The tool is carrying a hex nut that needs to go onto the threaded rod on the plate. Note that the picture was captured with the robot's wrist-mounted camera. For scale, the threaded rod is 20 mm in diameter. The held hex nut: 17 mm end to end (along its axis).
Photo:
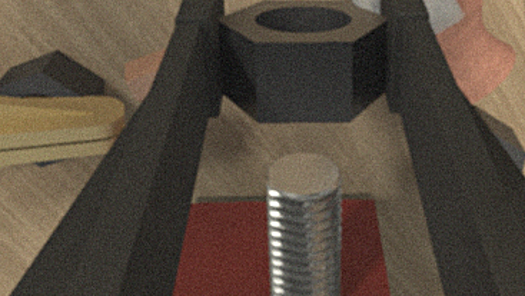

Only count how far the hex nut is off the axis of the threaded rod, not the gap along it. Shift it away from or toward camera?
Away
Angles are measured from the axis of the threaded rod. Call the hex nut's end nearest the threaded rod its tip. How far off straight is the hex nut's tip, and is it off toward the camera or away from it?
6°, toward the camera
